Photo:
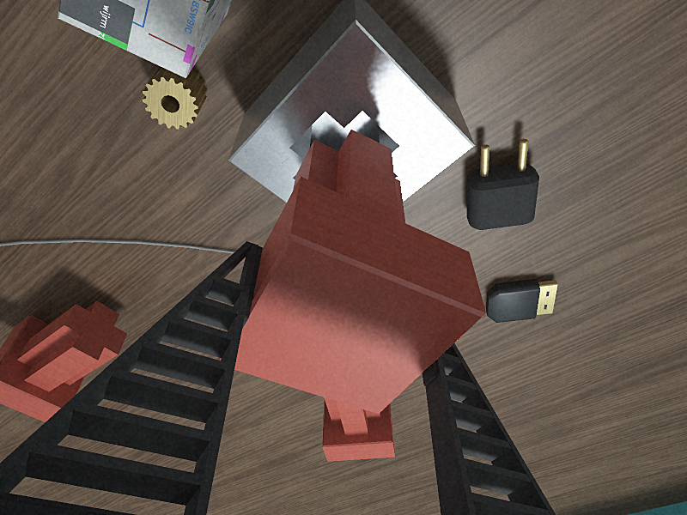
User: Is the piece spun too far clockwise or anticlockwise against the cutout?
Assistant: anticlockwise
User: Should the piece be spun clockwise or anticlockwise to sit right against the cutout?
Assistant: clockwise
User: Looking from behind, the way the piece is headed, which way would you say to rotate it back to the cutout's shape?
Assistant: Clockwise.
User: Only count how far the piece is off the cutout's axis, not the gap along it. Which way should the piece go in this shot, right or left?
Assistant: It should go left.
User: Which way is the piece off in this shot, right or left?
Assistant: It's off to the right.
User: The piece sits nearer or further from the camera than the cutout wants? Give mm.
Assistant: Nearer, 1.5 mm.
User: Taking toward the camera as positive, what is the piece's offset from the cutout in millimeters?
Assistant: 1.5 mm
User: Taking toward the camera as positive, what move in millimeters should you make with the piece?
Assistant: -1.5 mm
